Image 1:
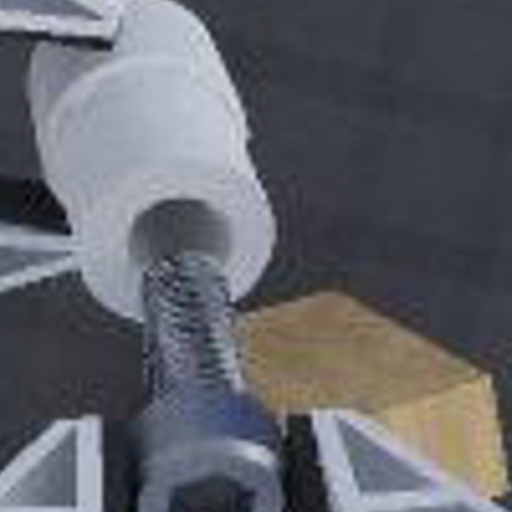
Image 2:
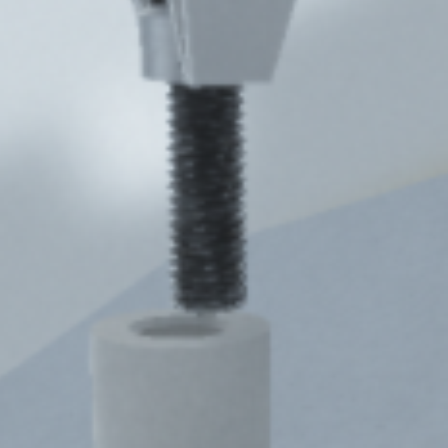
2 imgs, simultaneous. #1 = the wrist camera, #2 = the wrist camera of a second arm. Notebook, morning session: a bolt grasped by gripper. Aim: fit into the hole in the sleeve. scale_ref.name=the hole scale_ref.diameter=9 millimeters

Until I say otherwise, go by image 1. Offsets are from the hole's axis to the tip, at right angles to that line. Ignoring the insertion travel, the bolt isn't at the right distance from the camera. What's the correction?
Bring it closer to the camera.
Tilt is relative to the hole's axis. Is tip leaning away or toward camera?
away
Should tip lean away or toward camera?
toward
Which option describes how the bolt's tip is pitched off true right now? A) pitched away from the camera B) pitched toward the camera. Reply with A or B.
A
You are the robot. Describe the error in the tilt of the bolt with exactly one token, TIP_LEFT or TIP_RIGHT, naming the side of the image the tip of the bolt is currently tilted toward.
TIP_RIGHT
